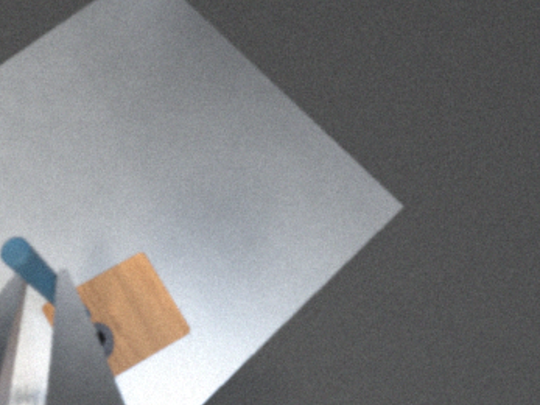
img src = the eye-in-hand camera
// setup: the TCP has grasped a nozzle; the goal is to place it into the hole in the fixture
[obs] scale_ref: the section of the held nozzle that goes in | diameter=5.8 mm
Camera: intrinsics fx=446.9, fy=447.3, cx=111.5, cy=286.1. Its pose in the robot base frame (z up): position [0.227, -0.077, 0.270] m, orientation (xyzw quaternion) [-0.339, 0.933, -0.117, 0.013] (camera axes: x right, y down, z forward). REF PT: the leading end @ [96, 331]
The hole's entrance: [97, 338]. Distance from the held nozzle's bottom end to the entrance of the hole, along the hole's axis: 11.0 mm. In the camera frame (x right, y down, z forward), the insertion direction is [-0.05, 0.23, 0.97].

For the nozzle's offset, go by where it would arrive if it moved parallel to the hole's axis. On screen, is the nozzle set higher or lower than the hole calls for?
higher
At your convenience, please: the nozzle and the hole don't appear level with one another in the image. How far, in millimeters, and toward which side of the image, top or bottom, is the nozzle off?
Toward the top, 2.3 mm
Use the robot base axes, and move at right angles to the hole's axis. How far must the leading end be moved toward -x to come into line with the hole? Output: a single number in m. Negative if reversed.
+0.0020
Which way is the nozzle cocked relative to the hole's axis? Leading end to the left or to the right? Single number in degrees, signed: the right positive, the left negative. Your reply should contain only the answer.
+14
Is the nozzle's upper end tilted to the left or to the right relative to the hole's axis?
left
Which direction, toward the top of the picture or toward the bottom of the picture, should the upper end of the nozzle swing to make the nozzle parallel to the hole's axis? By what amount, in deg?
6° down
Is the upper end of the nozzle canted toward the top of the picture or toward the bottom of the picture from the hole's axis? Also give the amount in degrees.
6° up
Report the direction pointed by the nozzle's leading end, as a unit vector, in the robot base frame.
[-0.25, -0.08, -0.96]
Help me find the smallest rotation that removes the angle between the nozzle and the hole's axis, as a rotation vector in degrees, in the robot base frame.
[5, -15, 0]
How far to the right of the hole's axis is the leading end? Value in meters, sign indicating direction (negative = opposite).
-0.0007
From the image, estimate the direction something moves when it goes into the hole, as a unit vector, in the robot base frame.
[0.00, 0.00, -1.00]
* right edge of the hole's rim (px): [105, 338]
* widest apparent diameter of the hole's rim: 17 px
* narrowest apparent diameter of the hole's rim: 17 px
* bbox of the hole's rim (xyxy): [88, 330, 105, 347]
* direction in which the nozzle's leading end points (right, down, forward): [0.20, 0.32, 0.93]
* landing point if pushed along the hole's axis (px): [95, 334]
